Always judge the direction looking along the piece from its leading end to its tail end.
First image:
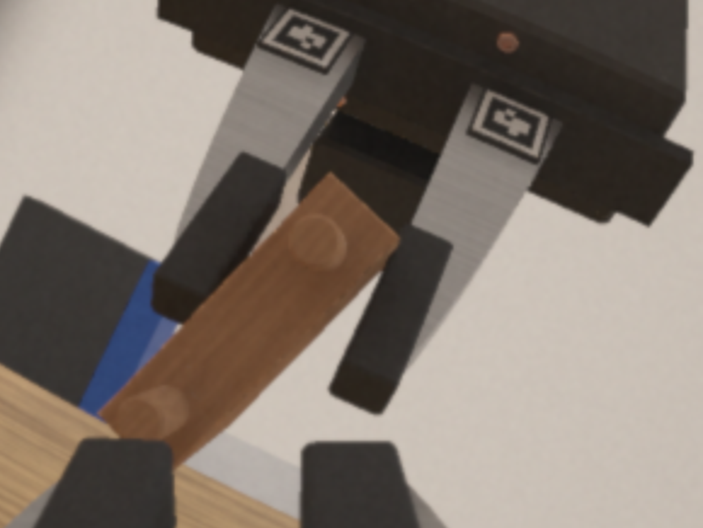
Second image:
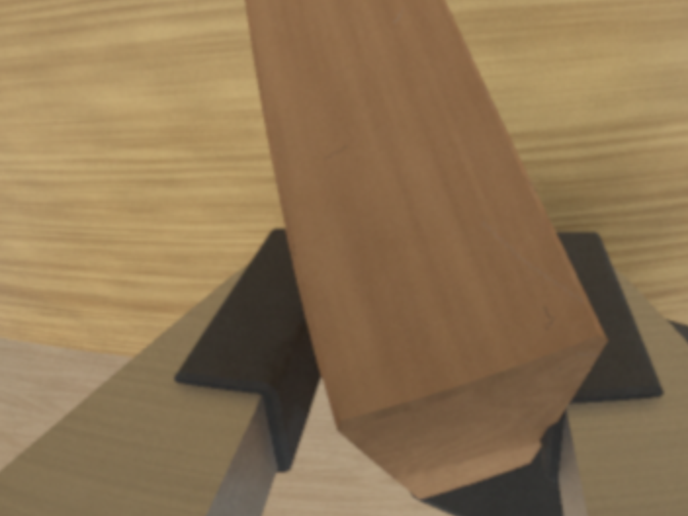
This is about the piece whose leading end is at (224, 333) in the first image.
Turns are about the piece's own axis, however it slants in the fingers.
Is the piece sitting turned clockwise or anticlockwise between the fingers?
Clockwise
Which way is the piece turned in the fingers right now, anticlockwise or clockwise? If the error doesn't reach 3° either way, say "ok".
Clockwise
